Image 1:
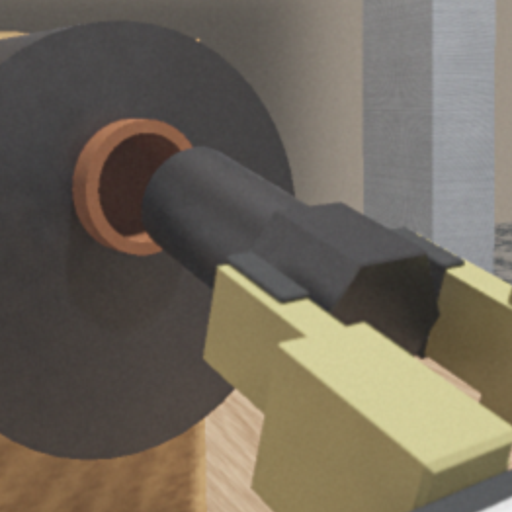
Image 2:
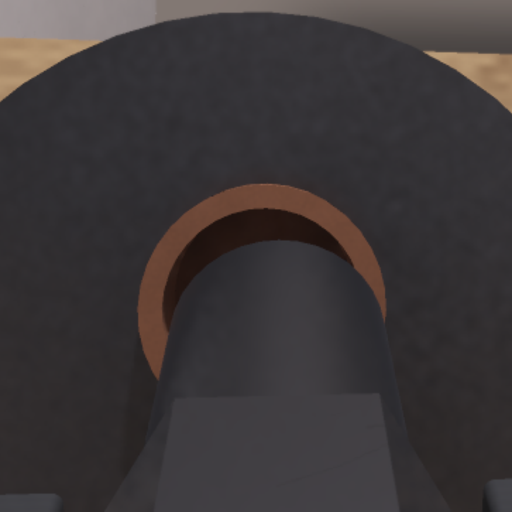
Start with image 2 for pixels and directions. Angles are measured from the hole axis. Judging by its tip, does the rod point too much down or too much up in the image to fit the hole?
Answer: up
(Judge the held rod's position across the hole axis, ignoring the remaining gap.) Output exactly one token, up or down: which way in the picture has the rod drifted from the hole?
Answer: down
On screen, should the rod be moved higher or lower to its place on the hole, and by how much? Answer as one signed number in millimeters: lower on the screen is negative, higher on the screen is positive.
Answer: +2.1 mm
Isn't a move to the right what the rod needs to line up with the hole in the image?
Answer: No
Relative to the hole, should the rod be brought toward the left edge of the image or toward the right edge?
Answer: It should be brought toward the left edge.
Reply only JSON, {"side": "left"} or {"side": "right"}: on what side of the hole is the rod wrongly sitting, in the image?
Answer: {"side": "right"}
